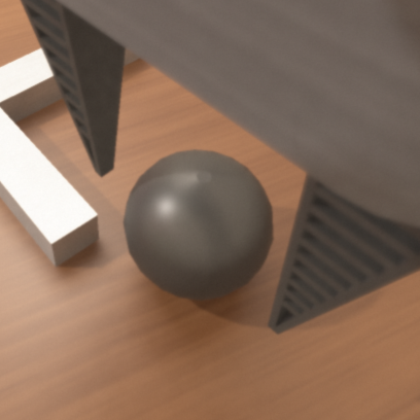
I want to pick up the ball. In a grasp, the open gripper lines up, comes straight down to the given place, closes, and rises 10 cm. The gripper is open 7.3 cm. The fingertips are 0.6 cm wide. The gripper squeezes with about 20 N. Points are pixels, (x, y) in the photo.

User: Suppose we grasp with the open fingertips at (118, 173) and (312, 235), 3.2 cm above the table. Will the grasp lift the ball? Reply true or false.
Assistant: true
